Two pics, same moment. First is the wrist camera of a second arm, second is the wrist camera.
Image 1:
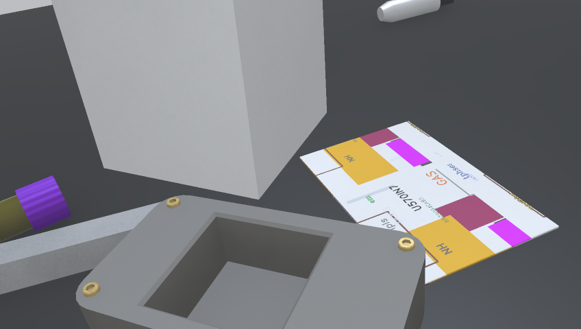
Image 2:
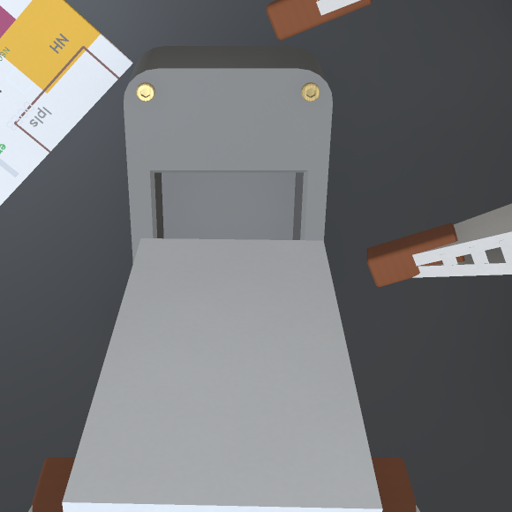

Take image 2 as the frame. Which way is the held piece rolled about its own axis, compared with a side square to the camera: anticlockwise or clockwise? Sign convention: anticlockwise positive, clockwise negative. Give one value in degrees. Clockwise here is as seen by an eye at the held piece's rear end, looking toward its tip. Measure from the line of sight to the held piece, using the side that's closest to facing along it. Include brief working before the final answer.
Across its tip, its midline runs from [144, 316] to [319, 319]
Square to the camera, that would run from [144, 314] to [318, 321]
So it's rolled about 1° anticlockwise
So: 1
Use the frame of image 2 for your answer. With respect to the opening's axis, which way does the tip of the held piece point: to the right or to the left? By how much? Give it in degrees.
1° right
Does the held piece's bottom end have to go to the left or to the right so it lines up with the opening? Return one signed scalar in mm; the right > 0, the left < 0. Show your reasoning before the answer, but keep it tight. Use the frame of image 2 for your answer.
Tip at [231, 317], opening at [228, 239]
Gap along the axis ≈ 40.6 mm
Pushed straight in, it lands at [230, 226]
Its miss has a component of 1.4 px to the right
Scale that way ≈ 3.87 px/mm
Offset = 1.4 / 3.87 = 0.4 mm
So: -0.4
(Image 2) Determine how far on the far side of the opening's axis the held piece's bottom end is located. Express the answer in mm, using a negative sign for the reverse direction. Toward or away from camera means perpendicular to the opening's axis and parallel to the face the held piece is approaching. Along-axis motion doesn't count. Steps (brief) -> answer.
Image 2: tip at [231, 317], opening at [228, 239]
Image 1: tip at [222, 138], opening at [240, 267]
Let g be the gap along the axis, d the offset away from image 2's camera, and s the offset to the right in image 2
s ≈ 0.4 mm
In image 2 it looks 16.2 mm out along the axis: 0.48 g + 0.88 d = 16.2
In image 1 it looks 28.3 mm out along the axis: 0.74 g + 0.4 d - 0.54 s = 28.3
Solving: g = 40.5 mm, d = -3.7 mm
So: -3.7
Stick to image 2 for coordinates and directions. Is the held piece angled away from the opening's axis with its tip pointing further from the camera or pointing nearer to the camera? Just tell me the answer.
further
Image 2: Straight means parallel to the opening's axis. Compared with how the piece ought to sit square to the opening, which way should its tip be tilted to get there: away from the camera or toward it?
Toward it
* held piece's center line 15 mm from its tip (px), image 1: [211, 75]
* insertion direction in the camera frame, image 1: [0.13, 0.83, 0.54]
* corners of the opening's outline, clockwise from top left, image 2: [154, 174], [303, 174], [297, 300], [159, 300]
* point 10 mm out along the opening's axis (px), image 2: [229, 259]
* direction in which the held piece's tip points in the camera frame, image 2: [0.03, -0.38, 0.92]
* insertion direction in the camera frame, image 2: [0.00, -0.43, 0.90]
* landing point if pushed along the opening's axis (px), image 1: [252, 271]
